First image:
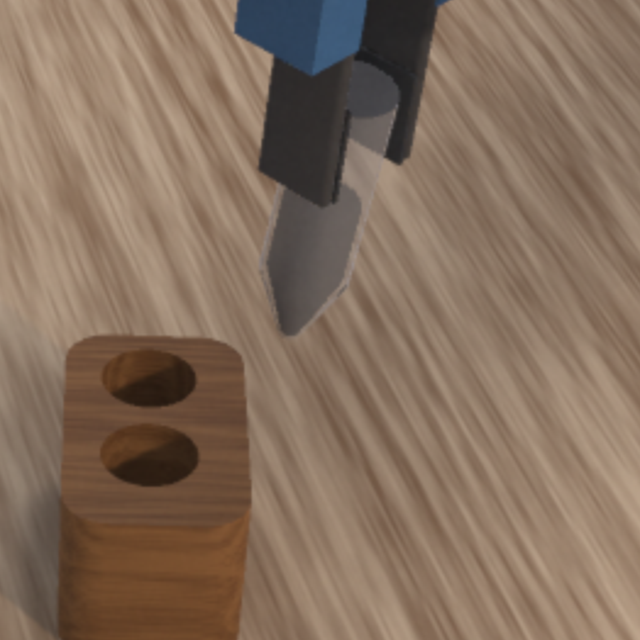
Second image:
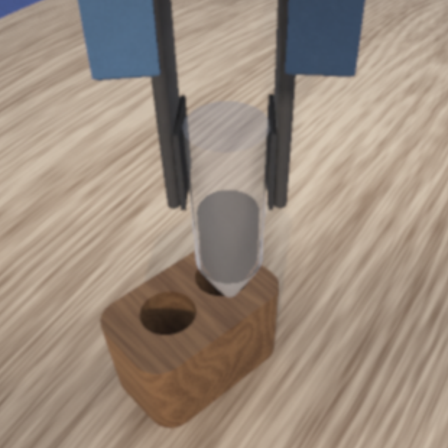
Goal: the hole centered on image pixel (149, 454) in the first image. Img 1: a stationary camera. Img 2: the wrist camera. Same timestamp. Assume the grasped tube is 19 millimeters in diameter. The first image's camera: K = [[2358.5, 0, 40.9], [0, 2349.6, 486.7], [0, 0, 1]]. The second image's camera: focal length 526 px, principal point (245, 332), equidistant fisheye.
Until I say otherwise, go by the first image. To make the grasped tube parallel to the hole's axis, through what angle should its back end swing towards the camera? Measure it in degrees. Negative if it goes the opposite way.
-5
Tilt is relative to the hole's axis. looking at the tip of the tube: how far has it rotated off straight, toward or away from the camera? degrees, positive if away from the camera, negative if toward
+5°
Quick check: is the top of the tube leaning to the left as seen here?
No.
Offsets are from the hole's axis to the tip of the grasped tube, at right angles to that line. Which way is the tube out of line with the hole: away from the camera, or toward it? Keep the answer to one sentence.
It is out of line away from the camera.
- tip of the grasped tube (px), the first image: (288, 332)
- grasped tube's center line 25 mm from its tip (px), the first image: (311, 242)
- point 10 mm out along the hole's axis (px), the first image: (151, 419)
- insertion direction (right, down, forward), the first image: [-0.02, 0.76, 0.65]
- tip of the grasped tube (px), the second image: (230, 290)
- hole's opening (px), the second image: (167, 312)
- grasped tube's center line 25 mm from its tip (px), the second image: (228, 238)
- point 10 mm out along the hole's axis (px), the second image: (164, 294)
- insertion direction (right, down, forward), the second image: [0.00, 0.61, 0.79]
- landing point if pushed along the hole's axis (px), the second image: (231, 346)
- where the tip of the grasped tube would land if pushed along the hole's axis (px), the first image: (277, 439)
